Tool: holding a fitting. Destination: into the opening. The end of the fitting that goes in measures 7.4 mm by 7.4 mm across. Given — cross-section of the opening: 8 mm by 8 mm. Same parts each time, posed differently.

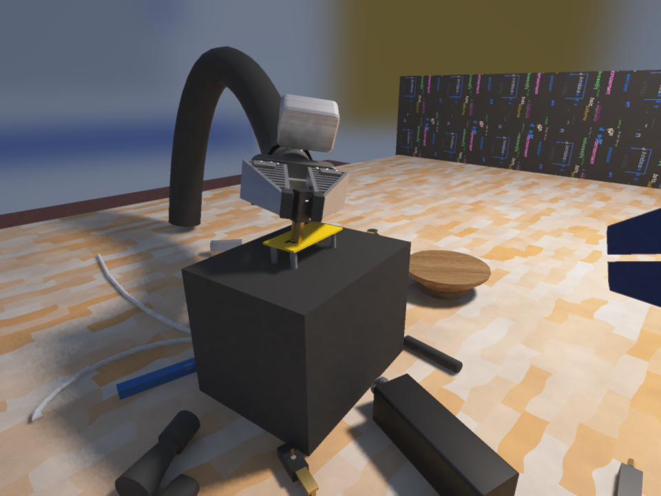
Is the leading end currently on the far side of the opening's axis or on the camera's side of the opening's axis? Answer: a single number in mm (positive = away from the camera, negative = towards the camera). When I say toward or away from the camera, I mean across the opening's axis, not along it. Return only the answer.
-2.5

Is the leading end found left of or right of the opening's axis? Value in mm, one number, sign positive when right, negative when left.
3.8

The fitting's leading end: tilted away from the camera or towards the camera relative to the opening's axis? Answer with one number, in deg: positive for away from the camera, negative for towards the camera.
-1

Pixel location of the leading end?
(297, 242)

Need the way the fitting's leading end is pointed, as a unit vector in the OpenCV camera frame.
[-0.14, 0.93, 0.33]

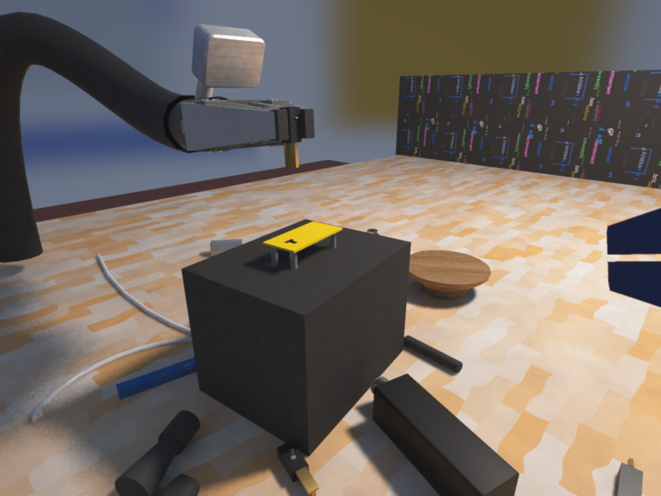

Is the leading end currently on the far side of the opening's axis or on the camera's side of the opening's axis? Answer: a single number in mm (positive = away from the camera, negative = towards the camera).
-3.3

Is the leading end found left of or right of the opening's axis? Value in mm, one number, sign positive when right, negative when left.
3.0

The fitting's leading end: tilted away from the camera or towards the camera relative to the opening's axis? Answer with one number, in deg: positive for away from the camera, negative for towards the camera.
-3

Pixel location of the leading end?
(293, 167)

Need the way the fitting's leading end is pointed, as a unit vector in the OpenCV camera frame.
[0.03, 0.95, 0.32]

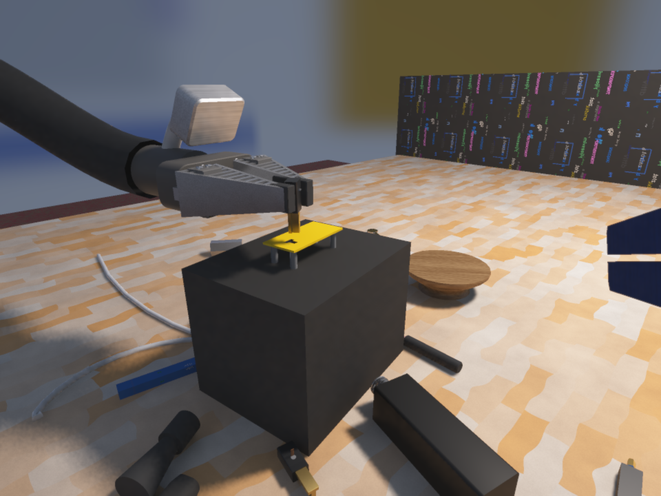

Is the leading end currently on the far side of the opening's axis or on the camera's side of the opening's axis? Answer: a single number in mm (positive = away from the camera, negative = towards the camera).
0.1

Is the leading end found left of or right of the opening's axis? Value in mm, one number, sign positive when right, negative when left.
2.5

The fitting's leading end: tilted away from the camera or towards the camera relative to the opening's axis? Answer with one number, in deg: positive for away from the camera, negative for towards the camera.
2

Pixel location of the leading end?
(294, 232)

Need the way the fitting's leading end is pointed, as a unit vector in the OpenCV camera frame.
[0.01, 0.91, 0.40]

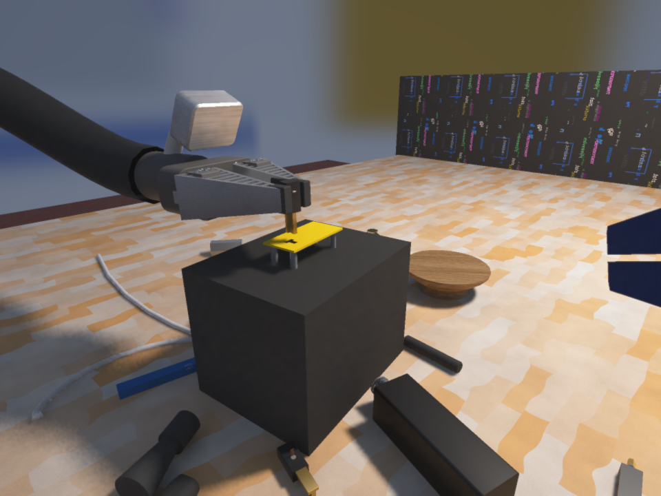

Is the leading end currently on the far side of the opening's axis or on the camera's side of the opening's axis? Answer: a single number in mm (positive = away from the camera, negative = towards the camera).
2.5

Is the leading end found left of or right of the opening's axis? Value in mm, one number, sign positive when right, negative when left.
1.1

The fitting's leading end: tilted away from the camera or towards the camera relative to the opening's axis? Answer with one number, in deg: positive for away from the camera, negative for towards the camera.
2

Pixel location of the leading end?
(292, 232)

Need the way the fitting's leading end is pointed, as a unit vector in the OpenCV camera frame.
[0.02, 0.92, 0.40]
